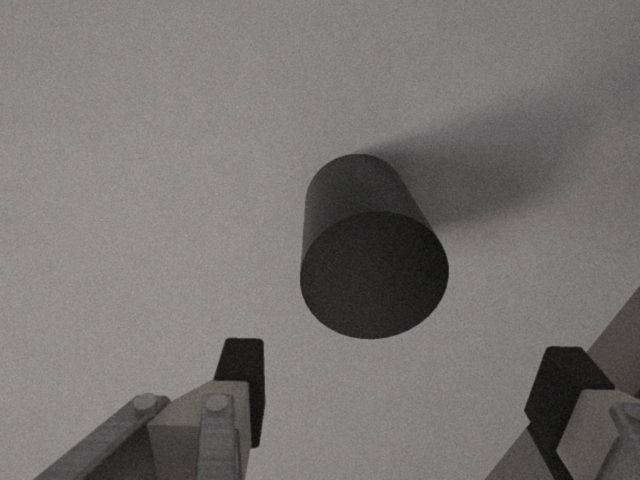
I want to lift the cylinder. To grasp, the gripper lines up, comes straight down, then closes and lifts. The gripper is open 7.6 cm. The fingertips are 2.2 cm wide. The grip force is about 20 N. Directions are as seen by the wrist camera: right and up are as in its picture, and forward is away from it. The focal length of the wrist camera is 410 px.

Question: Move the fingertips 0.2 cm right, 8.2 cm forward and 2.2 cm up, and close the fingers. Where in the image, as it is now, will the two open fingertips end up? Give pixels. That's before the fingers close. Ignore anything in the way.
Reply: [291, 271] and [448, 275]

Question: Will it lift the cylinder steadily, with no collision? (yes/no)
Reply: yes

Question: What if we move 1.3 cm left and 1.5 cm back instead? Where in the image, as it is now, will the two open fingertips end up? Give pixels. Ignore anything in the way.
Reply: [201, 394] and [511, 401]

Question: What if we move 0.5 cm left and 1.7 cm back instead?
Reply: [233, 396] and [547, 403]

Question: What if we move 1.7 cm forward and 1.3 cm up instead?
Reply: [272, 315] and [506, 321]
